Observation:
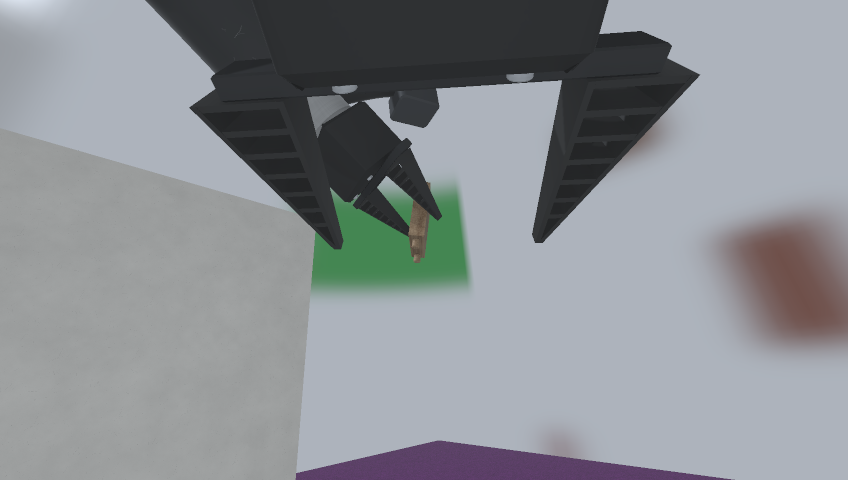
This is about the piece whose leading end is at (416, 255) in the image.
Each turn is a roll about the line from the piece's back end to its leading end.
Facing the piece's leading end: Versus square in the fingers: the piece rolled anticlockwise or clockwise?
anticlockwise

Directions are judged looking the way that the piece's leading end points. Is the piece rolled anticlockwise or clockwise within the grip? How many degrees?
30° clockwise

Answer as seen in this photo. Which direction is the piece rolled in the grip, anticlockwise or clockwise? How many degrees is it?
30° anticlockwise
